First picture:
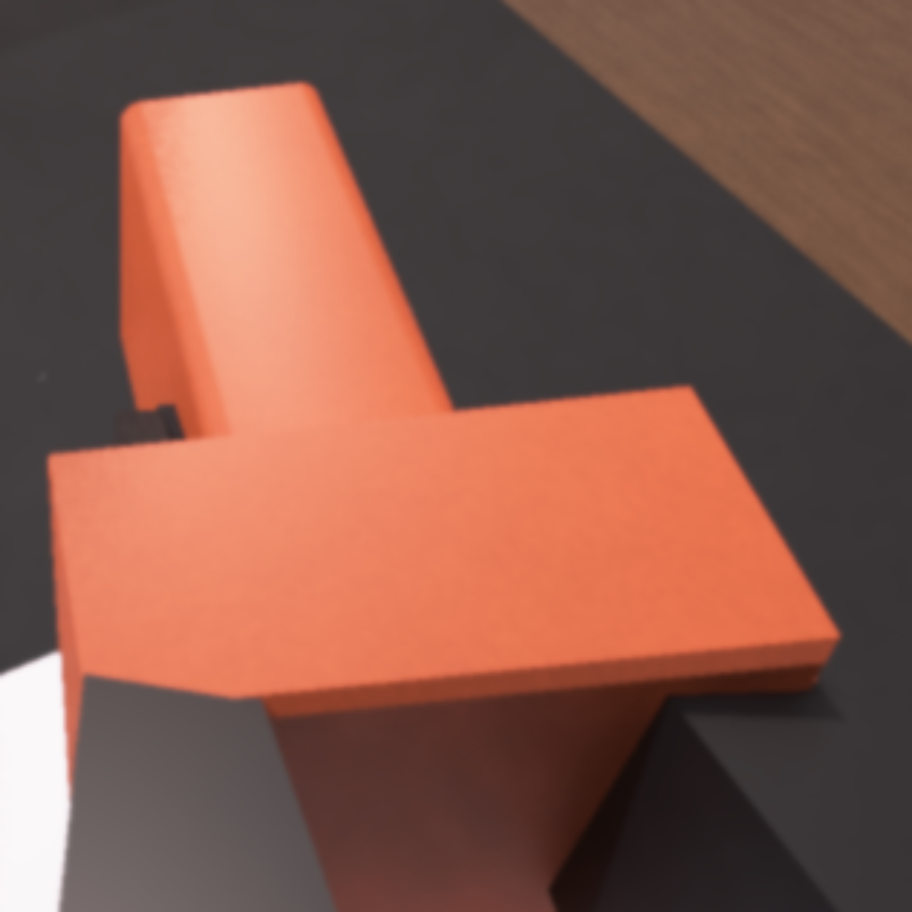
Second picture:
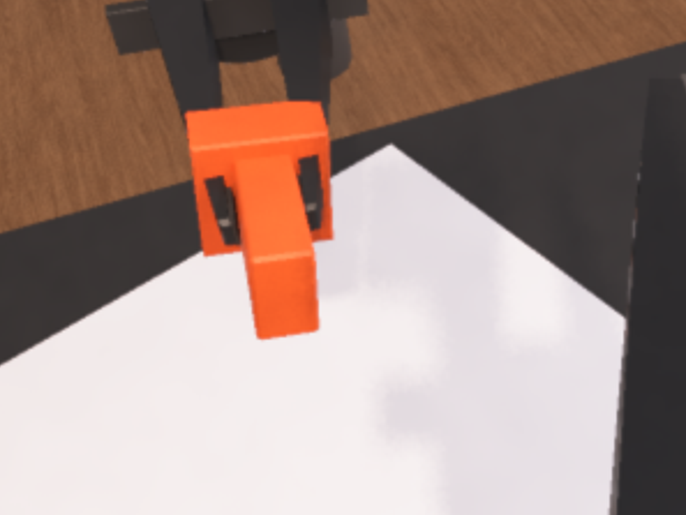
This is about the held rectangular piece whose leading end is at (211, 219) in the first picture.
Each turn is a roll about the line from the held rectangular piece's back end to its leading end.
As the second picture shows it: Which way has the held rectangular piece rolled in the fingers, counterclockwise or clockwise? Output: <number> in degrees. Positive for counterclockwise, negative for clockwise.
-6
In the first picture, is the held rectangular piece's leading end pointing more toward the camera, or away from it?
Away
